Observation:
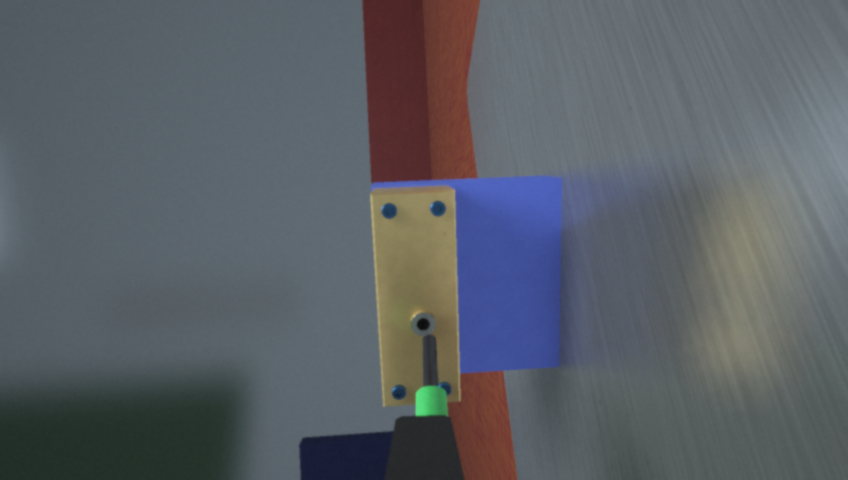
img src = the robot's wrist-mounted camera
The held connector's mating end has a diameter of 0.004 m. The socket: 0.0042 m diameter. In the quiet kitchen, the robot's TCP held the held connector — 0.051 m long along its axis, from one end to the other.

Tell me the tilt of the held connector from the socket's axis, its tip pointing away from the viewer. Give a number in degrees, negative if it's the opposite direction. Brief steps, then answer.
Tip at (429, 337)
20 mm back along its center line: (431, 401)
If it were straight, that would be at (434, 370)
The difference has a component of 35.4 px away from the viewer
At about 3.77 px/mm, that's 35.4 / 3.77 = 9.4 mm
Its rear end leans asin(9.4 / 20) = 28° that way, so its tip points toward the viewer
Final answer: -28

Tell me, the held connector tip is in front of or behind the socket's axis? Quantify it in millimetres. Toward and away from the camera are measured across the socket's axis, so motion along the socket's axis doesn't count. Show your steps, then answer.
Tip at (429, 337), socket at (423, 324)
Gap along the axis ≈ 14.6 mm
Pushed straight in, it lands at (425, 319)
Its miss has a component of 4.5 px toward the viewer
Scale that way ≈ 3.01 px/mm
Offset = 4.5 / 3.01 = 1.5 mm
Final answer: 1.5 mm in front

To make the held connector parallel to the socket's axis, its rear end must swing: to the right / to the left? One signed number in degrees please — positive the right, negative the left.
6
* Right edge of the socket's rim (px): (429, 323)
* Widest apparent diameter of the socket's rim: 13 px
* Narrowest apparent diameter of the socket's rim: 13 px
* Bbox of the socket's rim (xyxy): [416, 318, 429, 330]
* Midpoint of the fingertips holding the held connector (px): (423, 428)
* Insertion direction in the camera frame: [-0.06, -0.18, 0.98]
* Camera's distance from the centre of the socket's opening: 14.5 cm
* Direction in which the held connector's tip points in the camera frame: [-0.02, -0.63, 0.77]
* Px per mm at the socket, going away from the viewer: 3.0
